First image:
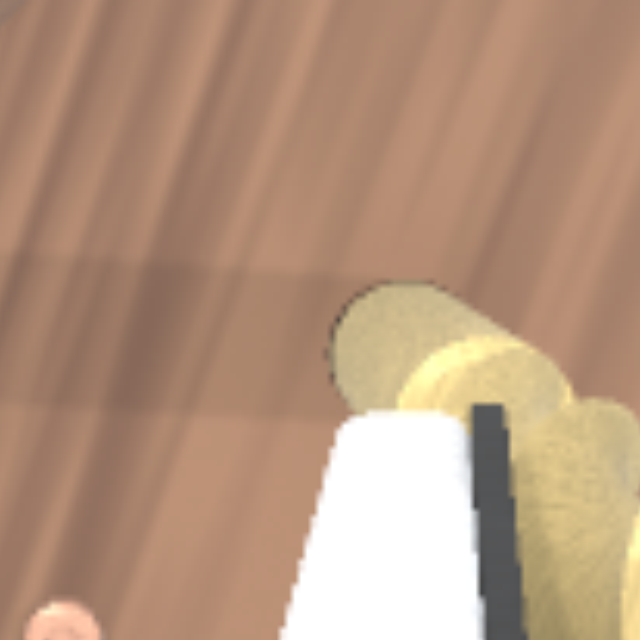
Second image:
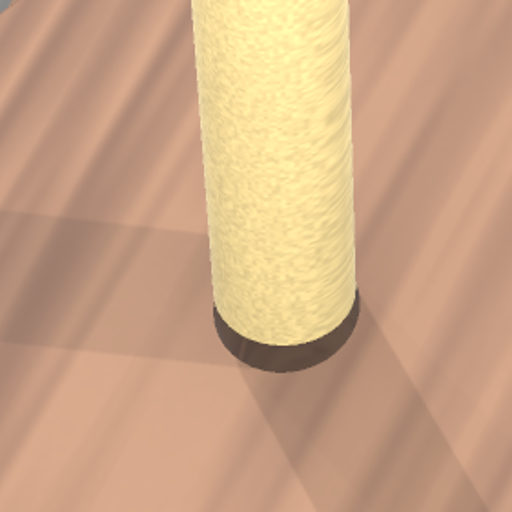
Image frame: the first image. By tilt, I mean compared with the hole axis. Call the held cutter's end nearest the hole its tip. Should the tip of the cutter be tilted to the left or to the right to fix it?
The tip should be tilted to the right.
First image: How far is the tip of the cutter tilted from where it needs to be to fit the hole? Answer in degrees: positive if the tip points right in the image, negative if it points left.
-5°
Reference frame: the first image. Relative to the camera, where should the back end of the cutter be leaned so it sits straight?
Away from the camera
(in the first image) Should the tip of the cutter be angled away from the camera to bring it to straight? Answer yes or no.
no
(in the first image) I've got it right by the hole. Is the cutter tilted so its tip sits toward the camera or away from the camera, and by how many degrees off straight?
Tip away from the camera, 11°
